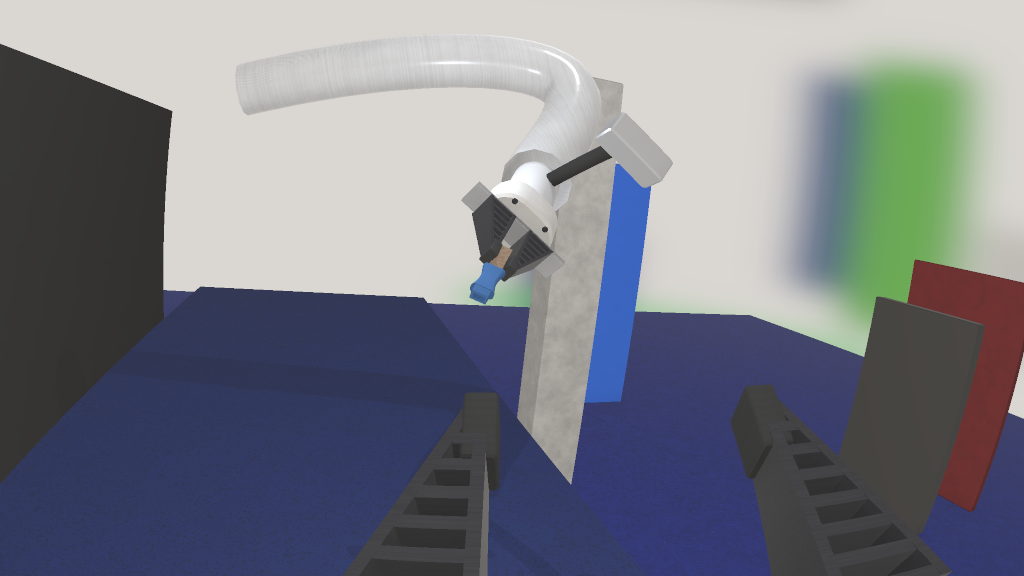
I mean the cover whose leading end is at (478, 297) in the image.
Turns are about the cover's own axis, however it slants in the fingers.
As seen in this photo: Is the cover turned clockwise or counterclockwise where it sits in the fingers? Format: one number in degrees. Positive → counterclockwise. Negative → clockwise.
+23
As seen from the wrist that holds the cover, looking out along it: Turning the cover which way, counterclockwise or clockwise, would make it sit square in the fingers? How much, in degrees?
Counterclockwise, 23°
